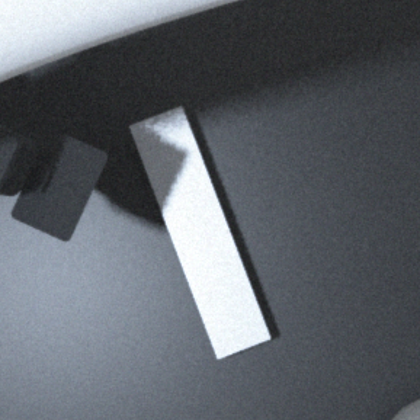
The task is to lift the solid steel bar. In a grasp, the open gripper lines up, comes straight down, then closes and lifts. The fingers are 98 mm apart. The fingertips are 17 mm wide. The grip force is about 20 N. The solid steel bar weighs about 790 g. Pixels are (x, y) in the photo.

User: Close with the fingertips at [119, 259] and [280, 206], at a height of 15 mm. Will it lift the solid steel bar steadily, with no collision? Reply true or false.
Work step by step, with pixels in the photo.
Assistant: Way in: clear.
The fingers overlap it by 7 mm from their tips.
Width at the pads: 32 mm
Once gripped, the pads press on it head-on.
Weight: about 790 g
Center of mass: [200, 232], 1 mm horizontally from the middle of where it's gripped
The pads can hold that.
Answer: true
